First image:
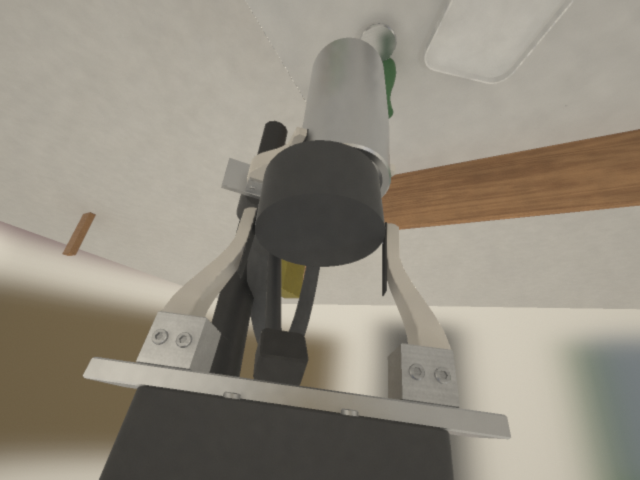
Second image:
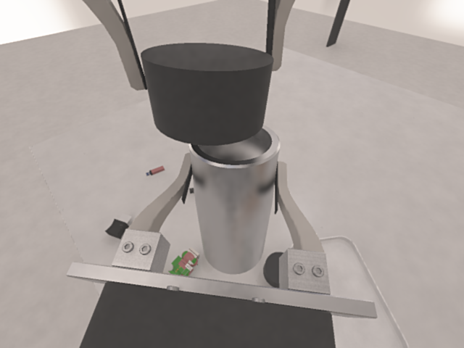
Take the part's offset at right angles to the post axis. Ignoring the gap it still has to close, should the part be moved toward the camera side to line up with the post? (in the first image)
No

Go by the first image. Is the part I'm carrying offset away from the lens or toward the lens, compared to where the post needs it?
It's offset toward the lens.

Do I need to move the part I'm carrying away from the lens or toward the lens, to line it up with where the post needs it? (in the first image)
I need to move it away from the lens.

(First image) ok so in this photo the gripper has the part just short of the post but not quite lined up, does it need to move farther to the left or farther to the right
farther to the right

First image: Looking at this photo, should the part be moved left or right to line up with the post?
It should be moved right.

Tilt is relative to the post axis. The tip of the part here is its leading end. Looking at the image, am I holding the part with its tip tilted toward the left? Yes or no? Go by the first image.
Yes

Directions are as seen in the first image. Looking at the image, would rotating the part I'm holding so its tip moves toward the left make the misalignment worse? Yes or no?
Yes

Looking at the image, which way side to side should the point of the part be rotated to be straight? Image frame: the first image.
Right
